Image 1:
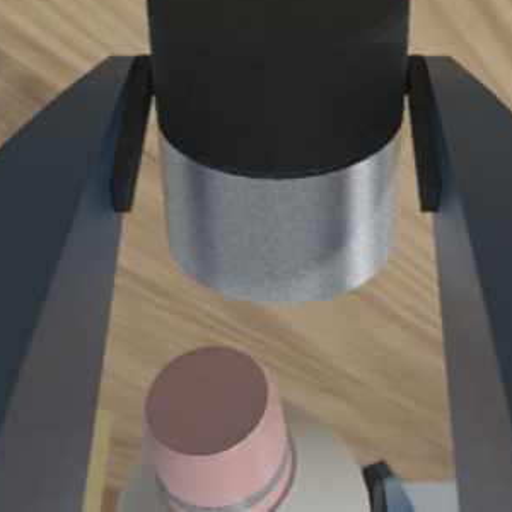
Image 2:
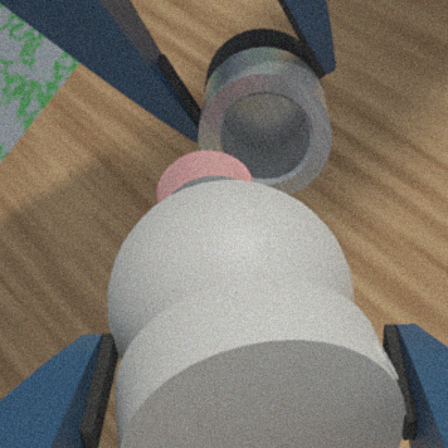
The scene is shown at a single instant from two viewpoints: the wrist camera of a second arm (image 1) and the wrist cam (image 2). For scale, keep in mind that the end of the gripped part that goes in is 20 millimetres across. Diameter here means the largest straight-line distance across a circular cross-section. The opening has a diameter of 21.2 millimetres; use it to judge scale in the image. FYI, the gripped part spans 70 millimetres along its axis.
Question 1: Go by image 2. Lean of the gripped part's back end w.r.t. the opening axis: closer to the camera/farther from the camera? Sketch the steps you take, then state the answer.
If it were straight, the gripped part would be seen about 27° from end-on
It's seen about 32° from end-on
Its back end leans 32 - 27 = 5° farther from the camera, so its tip points closer to the camera
=> farther
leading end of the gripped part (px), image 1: (206, 398)
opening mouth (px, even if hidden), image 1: (282, 223)
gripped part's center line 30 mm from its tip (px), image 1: (237, 502)
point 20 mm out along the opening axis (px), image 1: (284, 330)
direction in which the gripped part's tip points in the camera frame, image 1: [-0.10, -0.76, -0.64]
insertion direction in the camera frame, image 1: [0.00, -0.86, -0.51]
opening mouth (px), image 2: (265, 139)
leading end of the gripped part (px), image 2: (204, 188)
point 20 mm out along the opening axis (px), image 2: (266, 176)
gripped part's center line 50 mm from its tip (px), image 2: (243, 352)
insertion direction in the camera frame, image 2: [-0.04, -0.58, 0.81]
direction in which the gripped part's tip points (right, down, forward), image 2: [-0.21, -0.64, 0.74]
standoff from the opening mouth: 26.6 mm
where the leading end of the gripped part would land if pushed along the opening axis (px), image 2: (210, 137)
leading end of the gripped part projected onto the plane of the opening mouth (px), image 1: (196, 256)
